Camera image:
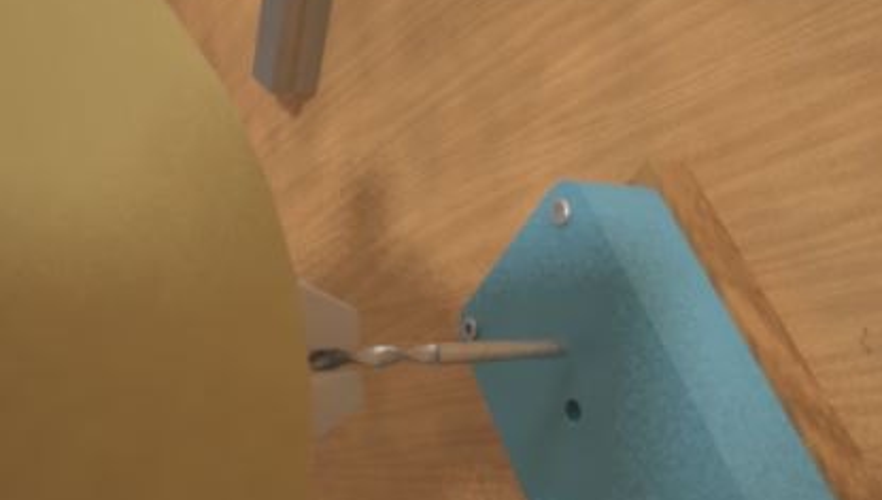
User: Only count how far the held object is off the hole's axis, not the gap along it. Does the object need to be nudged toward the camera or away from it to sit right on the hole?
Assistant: Away from it
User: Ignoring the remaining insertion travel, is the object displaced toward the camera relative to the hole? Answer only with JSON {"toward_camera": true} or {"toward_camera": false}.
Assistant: {"toward_camera": true}
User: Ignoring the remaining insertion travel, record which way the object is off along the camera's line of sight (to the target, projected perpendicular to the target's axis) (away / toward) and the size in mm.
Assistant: Toward, 2.1 mm
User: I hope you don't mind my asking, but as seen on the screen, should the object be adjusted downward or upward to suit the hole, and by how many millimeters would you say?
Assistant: Downward, 10.6 mm
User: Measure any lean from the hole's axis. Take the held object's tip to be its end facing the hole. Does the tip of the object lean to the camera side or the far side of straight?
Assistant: It leans to the camera side, by 10°.
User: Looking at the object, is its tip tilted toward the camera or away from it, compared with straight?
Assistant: toward
